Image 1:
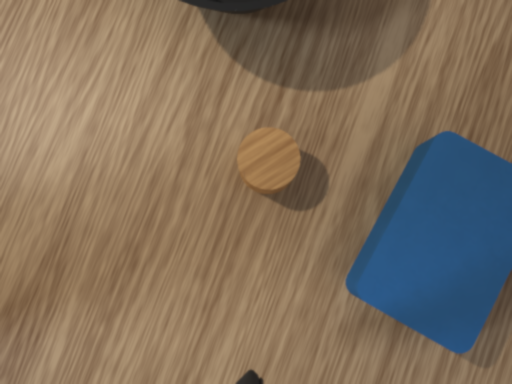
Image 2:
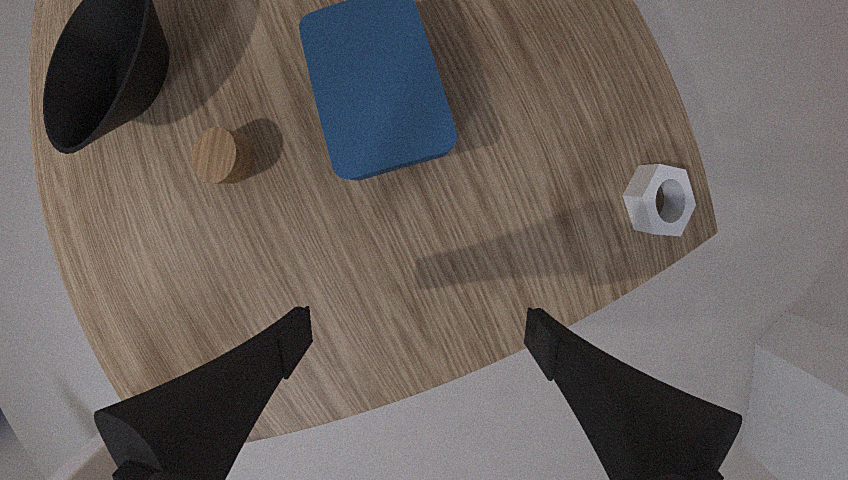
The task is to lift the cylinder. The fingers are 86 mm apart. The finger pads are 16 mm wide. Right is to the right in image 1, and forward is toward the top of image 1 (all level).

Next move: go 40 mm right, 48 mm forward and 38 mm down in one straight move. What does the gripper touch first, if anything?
Nothing
